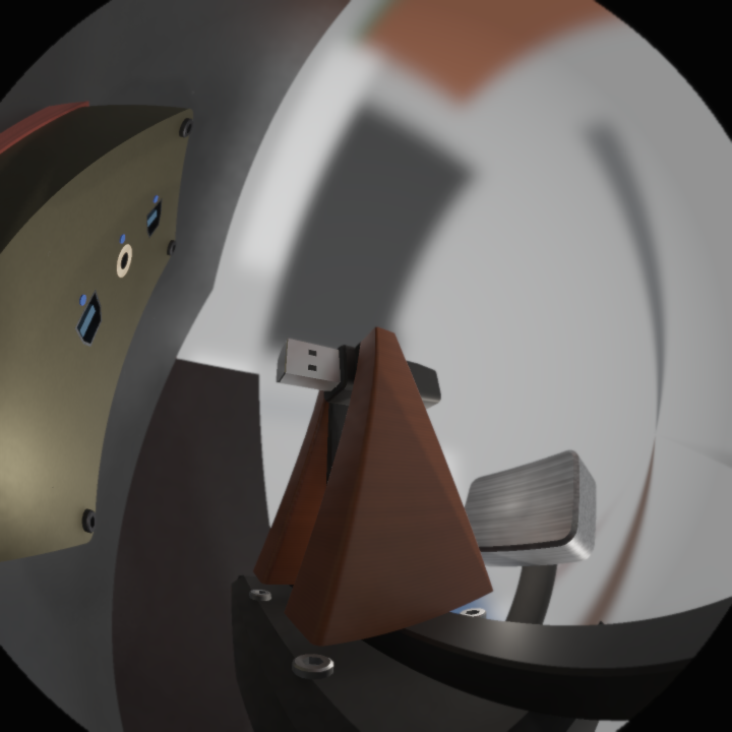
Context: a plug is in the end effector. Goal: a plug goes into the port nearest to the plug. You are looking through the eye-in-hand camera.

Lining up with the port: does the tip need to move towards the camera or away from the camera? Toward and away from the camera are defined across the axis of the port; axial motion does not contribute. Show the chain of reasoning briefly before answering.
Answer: Tip at (280, 363), port at (90, 321)
Gap along the axis ≈ 42.3 mm
Pushed straight in, it lands at (92, 325)
Its miss has a component of 2.9 px away from the camera
Scale that way ≈ 2.09 px/mm
Offset = 2.9 / 2.09 = 1.4 mm
Final answer: towards

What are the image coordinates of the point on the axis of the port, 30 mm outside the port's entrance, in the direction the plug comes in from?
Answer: (223, 347)

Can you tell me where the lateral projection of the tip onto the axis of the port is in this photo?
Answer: (282, 359)

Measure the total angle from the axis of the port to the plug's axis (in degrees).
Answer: 1°
